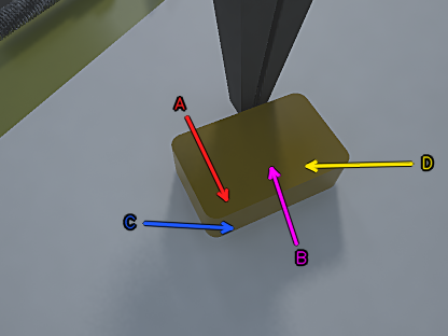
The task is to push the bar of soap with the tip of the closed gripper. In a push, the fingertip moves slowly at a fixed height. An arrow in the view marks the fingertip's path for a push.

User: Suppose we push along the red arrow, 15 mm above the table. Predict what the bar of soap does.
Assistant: It slides, and turns counterclockwise by about 45° (seen from above).

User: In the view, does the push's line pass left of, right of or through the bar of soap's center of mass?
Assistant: Left of it

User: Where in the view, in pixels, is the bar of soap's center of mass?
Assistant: (257, 162)

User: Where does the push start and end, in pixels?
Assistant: From (187, 117) to (226, 199)
